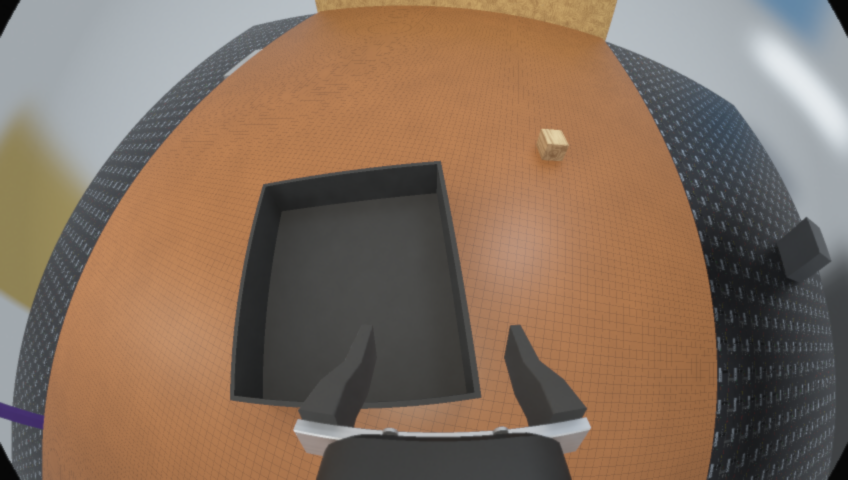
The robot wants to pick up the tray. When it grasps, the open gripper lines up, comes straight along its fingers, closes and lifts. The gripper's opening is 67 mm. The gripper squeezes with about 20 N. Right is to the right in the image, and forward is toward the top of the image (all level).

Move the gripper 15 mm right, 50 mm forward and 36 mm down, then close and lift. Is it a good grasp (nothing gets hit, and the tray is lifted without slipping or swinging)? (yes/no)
no

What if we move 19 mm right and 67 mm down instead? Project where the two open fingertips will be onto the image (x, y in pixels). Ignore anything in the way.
[418, 359] and [509, 357]

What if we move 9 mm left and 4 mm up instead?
[355, 339] and [490, 341]
